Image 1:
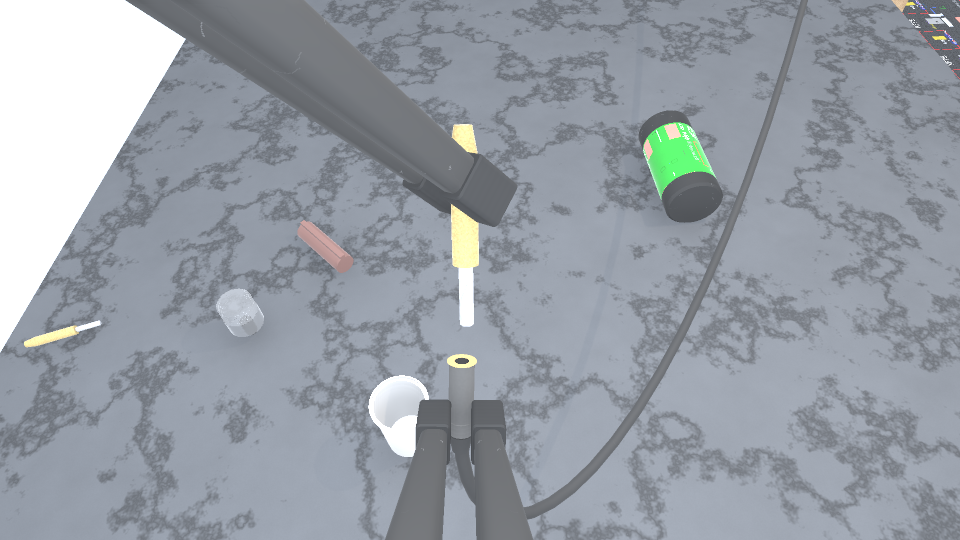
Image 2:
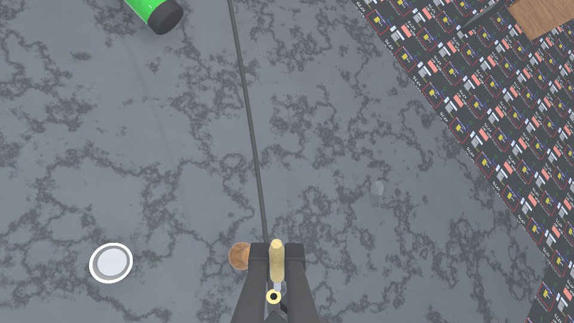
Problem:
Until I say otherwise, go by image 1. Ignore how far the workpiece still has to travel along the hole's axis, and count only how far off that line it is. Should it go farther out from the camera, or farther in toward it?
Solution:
Farther out from the camera, 1.5 mm.
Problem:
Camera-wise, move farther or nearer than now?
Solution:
Farther
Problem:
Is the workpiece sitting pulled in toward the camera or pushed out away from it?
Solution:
Pulled in toward the camera, 1.5 mm.
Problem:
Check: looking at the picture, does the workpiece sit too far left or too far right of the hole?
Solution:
Too far right
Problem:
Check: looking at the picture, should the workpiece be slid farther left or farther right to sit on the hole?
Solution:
Farther left
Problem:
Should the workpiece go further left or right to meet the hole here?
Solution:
left
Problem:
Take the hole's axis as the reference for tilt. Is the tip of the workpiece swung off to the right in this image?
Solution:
Yes.
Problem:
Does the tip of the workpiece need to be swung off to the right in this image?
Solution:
No.
